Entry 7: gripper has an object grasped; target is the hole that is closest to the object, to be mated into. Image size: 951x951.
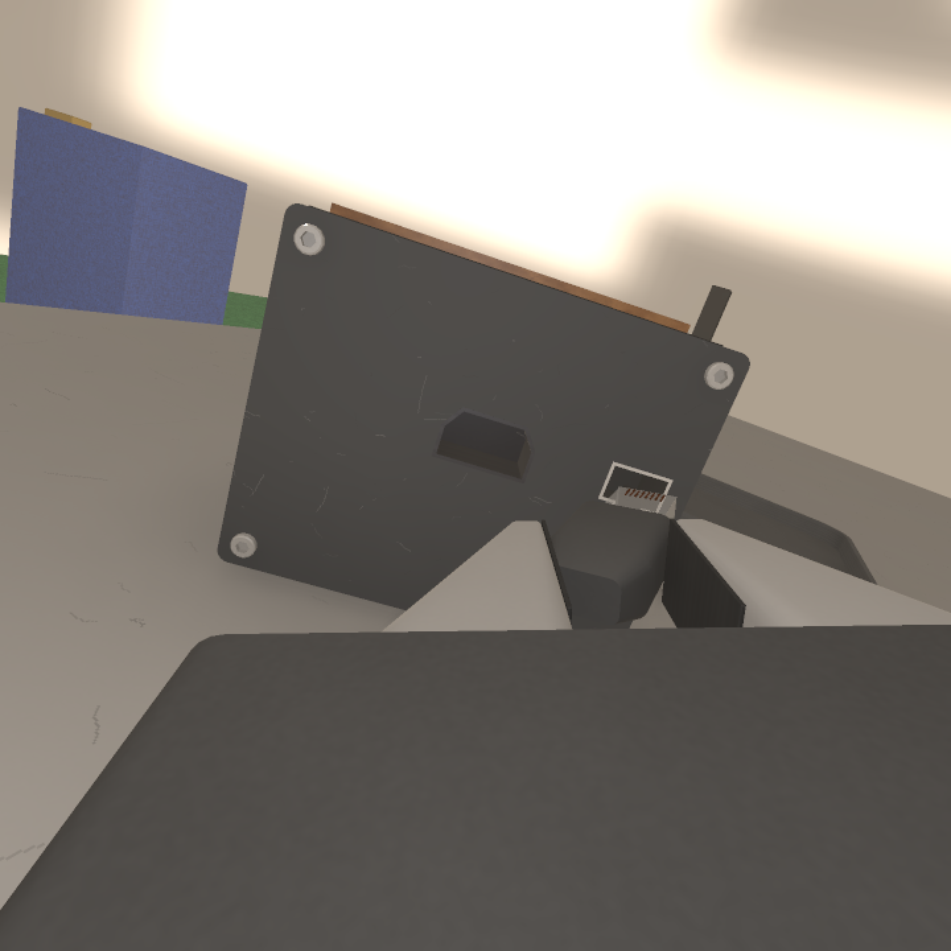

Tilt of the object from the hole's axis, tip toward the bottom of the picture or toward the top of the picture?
Up
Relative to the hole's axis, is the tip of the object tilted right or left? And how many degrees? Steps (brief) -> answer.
Tip at (646, 505)
30 mm back along its center line: (598, 573)
If it were straight, that would be at (699, 575)
The difference has a component of 93.0 px left
At about 6.16 px/mm, that's 93.0 / 6.16 = 15.1 mm
Its rear end leans asin(15.1 / 30) = 30° that way, so its tip points right
=> Right, 30 deg
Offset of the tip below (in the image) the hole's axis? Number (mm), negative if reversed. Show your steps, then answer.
Tip at (646, 505), hole at (635, 489)
Gap along the axis ≈ 5.5 mm
Pushed straight in, it lands at (639, 496)
Its miss has a component of 7.0 px toward the bottom of the picture
Scale that way ≈ 4.41 px/mm
Offset = 7.0 / 4.41 = 1.6 mm
=> 1.6
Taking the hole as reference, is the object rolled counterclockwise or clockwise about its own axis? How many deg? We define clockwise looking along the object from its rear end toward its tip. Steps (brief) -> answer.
Across its tip, its midline runs from (618, 500) to (675, 511)
Matched to the hole, that would run from (620, 492) to (672, 519)
So it's rolled about 18° counterclockwise
=> Counterclockwise, 18 deg
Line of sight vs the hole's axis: 25 deg
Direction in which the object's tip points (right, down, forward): [0.49, -0.33, 0.80]
